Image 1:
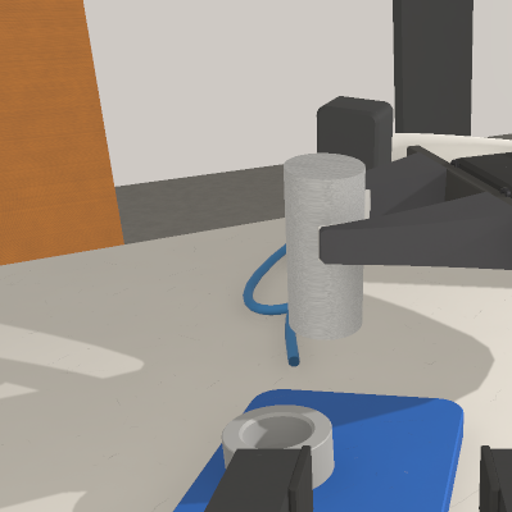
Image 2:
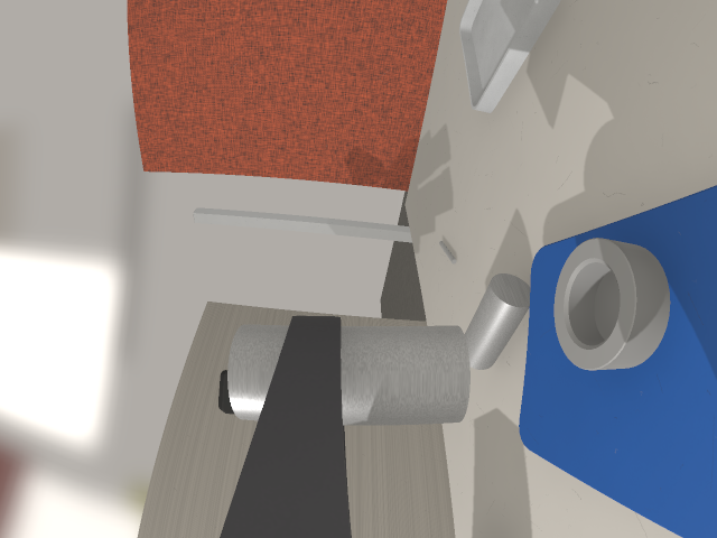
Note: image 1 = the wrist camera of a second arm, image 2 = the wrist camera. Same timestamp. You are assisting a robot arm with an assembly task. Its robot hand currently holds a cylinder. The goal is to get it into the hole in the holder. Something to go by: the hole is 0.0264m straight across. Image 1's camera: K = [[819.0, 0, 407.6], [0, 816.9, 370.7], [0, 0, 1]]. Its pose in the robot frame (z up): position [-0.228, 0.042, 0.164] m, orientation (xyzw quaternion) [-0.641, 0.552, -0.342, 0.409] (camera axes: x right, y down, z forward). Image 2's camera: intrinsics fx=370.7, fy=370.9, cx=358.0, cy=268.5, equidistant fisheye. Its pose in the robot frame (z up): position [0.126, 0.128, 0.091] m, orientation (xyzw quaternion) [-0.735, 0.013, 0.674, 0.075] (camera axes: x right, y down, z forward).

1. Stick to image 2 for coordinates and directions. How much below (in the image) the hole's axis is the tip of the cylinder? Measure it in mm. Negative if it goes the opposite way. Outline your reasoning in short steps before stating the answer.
Leading end at (456, 374), hole at (589, 303)
Gap along the axis ≈ 45.2 mm
Pushed straight in, it lands at (587, 372)
Its miss has a component of 68.7 px toward the bottom of the picture
Scale that way ≈ 3.2 px/mm
Offset = 68.7 / 3.2 = 21.5 mm
Answer: +21.5

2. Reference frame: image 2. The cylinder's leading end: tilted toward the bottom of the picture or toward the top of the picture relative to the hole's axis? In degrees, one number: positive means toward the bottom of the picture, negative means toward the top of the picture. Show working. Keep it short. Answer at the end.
Leading end at (456, 374)
50 mm back along its center line: (268, 373)
If it were straight, that would be at (264, 361)
The difference has a component of 14.4 px toward the bottom of the picture
At about 3.79 px/mm, that's 14.4 / 3.79 = 3.8 mm
Its rear end leans asin(3.8 / 50) = 4° that way, so its leading end points toward the top of the picture
Answer: -4

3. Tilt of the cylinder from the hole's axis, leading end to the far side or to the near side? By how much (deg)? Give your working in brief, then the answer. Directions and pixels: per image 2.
If it were straight, the cylinder would be seen about 69° from end-on
It's seen about 76° from end-on
Its rear end leans 76 - 69 = 7° to the far side, so its leading end points to the near side
Answer: Near side, 7 deg
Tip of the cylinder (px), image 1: (325, 321)
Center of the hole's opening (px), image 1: (277, 429)
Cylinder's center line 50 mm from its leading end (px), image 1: (324, 186)
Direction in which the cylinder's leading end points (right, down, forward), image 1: [-0.05, 0.84, 0.54]
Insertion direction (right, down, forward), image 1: [0.01, 0.90, 0.43]
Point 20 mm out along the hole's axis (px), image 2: (539, 300)
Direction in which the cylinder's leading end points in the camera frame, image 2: [1.00, 0.00, -0.02]
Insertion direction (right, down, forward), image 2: [0.99, 0.09, 0.08]
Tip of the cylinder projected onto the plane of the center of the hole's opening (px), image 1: (332, 432)

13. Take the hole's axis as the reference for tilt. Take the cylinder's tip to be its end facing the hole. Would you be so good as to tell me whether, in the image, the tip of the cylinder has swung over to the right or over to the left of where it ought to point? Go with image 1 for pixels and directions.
It has swung 2° over to the left.

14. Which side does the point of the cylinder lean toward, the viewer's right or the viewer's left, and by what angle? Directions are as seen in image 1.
The viewer's left, 2°
